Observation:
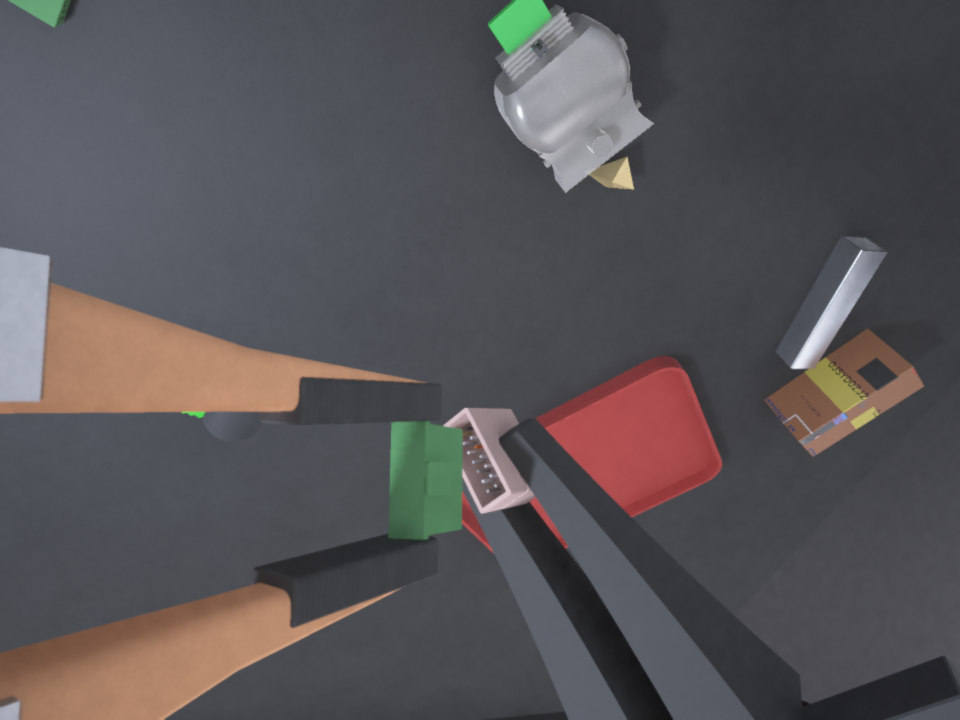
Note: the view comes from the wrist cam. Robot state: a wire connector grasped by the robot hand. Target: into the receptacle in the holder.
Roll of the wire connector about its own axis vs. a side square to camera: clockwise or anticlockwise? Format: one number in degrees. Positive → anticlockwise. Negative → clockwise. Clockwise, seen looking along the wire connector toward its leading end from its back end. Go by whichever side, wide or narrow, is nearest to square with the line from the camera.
0

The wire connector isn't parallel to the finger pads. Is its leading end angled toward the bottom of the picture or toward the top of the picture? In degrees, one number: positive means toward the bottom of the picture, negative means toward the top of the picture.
6

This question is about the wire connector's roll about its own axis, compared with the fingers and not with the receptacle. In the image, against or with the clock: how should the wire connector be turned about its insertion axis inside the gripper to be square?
with the clock

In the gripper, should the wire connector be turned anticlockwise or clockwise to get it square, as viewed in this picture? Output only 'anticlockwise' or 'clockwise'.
clockwise

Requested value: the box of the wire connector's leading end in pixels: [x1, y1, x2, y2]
[432, 429, 462, 529]

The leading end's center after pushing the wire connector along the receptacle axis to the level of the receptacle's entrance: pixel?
(484, 473)

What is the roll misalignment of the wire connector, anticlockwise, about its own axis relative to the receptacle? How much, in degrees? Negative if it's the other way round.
-30

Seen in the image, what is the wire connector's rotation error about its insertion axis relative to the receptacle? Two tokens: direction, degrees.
clockwise 30

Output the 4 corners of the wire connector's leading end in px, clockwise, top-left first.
(433, 430), (462, 429), (462, 529), (432, 528)

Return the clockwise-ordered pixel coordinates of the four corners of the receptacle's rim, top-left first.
(443, 430), (465, 412), (506, 491), (482, 508)

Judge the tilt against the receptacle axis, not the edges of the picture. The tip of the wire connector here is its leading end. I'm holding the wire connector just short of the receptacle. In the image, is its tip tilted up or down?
Down

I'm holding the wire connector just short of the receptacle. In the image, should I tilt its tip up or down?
Up

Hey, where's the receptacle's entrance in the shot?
(473, 459)

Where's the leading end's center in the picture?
(447, 478)

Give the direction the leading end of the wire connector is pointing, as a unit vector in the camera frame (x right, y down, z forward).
[0.43, 0.18, 0.88]

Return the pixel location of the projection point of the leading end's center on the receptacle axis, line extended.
(436, 463)

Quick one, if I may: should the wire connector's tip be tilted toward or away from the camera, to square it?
Toward

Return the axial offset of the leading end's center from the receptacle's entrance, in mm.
16.1 mm

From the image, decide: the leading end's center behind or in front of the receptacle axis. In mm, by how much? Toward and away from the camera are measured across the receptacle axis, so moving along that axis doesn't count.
In front, 3.0 mm

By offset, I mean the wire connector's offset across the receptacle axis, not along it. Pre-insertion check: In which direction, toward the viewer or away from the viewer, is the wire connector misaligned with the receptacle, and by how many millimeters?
Toward the viewer, 3.0 mm
